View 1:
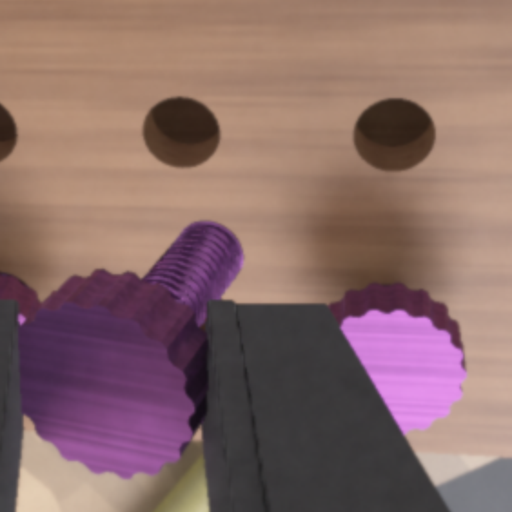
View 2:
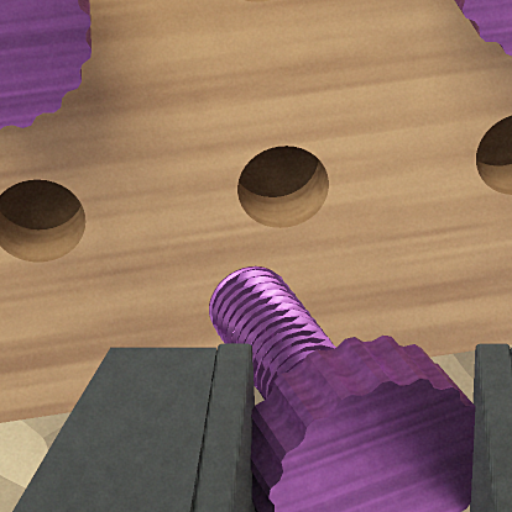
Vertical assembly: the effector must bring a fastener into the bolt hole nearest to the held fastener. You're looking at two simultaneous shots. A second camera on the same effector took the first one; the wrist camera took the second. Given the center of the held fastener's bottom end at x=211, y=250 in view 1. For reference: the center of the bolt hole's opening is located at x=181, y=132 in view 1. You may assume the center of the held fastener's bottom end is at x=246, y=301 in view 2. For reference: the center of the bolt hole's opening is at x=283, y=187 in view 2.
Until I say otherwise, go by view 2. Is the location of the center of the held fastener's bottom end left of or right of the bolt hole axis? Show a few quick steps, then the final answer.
Tip at x=246, y=301, bolt hole at x=283, y=187
Gap along the axis ≈ 19.7 mm
Pushed straight in, it lands at x=220, y=177
Its miss has a component of 58.4 px left
Scale that way ≈ 12.22 px/mm
Offset = 58.4 / 12.22 = 4.8 mm
=> left
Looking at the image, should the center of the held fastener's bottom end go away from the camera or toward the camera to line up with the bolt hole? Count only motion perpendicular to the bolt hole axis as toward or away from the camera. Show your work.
View 2: tip at x=246, y=301, bolt hole at x=283, y=187
View 1: tip at x=211, y=250, bolt hole at x=181, y=132
Let g be the gap along the axis, d the offset away from view 2's camera, and s the offset to the right in view 2
s ≈ -4.8 mm
In view 2 it looks 7.0 mm out along the axis: 0.47 g + 0.88 d + 0.04 s = 7.0
In view 1 it looks 8.6 mm out along the axis: 0.43 g - 0.82 d + 0.37 s = 8.6
Solving: g = 19.7 mm, d = -2.3 mm
=> away
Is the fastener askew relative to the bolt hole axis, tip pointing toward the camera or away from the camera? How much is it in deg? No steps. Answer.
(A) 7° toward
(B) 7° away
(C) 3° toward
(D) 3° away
C
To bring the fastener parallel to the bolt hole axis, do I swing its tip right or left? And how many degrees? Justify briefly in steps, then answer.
Tip at x=246, y=301
20 mm back along its center line: x=365, y=460
If it were straight, that would be at x=282, y=473
The difference has a component of 83.4 px right
At about 16.72 px/mm, that's 83.4 / 16.72 = 5.0 mm
Its rear end leans asin(5.0 / 20) = 14° that way, so its tip points left
=> right, 14°
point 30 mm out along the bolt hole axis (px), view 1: x=131, y=295
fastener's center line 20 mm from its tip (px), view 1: x=111, y=376
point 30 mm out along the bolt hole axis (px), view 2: x=341, y=392
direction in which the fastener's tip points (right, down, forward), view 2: [-0.42, -0.47, 0.78]
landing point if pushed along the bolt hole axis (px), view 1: x=233, y=150
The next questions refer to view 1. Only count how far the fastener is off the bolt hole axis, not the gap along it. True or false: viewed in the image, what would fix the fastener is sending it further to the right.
False
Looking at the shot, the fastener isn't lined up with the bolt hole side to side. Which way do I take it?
Left
